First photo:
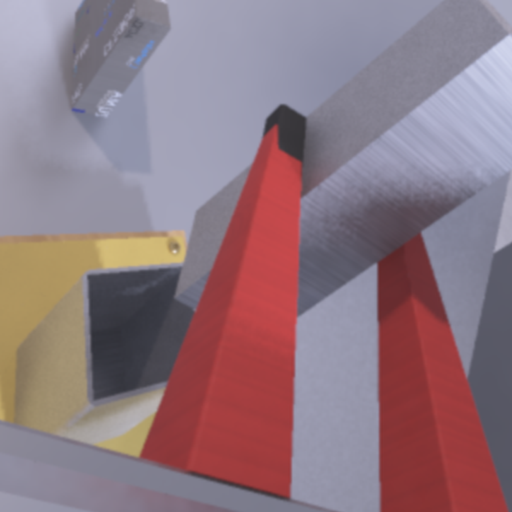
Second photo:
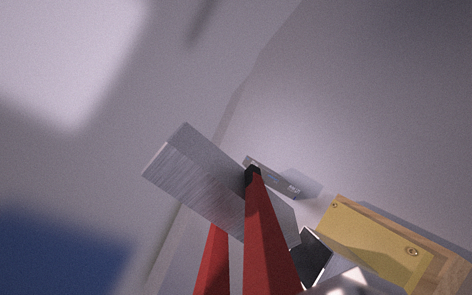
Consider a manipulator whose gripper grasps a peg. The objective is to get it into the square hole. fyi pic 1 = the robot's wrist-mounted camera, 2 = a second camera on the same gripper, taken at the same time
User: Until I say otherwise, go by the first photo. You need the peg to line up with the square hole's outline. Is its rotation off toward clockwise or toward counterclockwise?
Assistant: It's off toward clockwise.

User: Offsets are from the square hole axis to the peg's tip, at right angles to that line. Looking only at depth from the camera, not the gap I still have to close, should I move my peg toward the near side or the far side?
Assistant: Toward the near side.

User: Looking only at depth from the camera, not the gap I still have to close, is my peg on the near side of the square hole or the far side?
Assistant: It's on the far side.

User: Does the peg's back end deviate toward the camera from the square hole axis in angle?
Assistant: No
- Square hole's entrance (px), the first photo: (146, 323)
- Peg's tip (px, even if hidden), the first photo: (224, 275)
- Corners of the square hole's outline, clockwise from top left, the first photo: (87, 274), (186, 265), (204, 371), (93, 401)
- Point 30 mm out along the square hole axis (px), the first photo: (200, 276)
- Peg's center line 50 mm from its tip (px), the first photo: (357, 172)
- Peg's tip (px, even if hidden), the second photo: (282, 234)
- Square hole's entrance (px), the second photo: (306, 256)
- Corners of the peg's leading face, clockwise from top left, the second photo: (268, 227), (293, 211), (300, 243), (270, 258)
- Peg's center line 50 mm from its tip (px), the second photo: (229, 194)
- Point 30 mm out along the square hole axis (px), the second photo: (276, 242)
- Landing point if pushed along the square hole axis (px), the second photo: (311, 247)
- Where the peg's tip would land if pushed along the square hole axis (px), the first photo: (171, 320)

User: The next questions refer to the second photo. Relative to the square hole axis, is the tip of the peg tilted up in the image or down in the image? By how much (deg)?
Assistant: Down, 9°

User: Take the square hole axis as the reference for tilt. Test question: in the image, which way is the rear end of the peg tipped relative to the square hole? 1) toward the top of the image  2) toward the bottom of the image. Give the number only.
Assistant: 1
